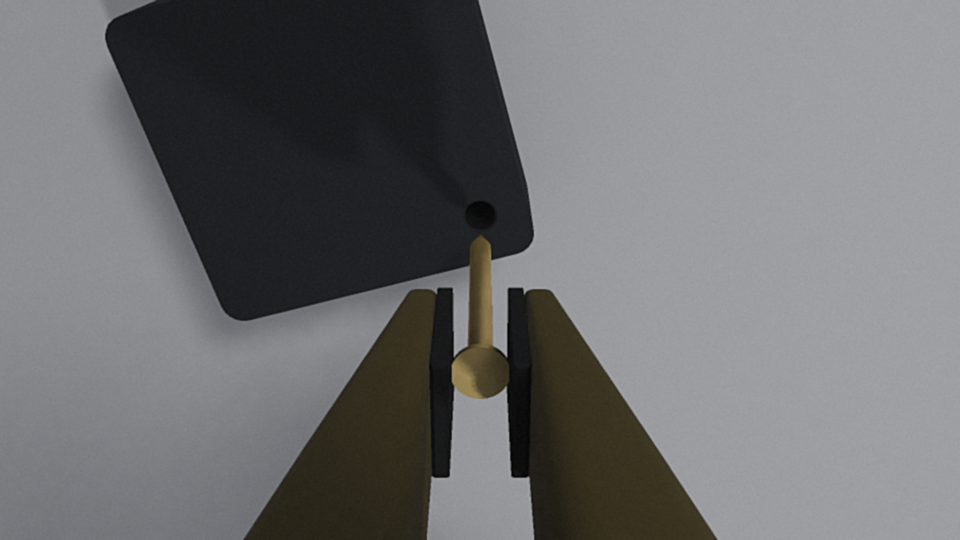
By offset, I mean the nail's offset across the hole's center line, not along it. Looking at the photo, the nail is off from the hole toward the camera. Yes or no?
No
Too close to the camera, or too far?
Too far.
